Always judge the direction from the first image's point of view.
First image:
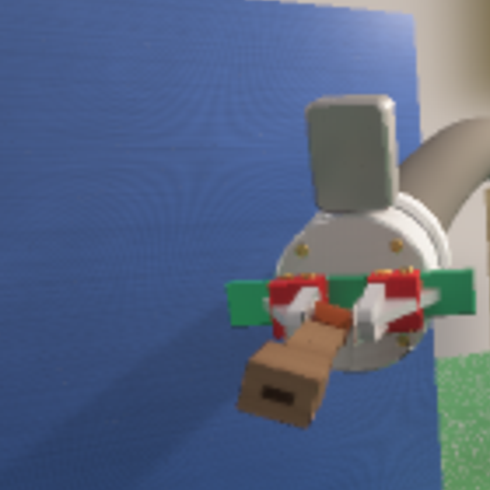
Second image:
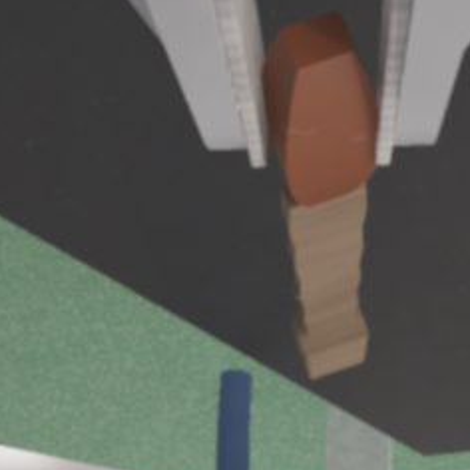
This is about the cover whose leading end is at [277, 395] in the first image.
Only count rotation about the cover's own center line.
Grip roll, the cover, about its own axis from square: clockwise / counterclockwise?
Clockwise

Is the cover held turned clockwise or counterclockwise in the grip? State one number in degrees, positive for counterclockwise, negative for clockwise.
-20
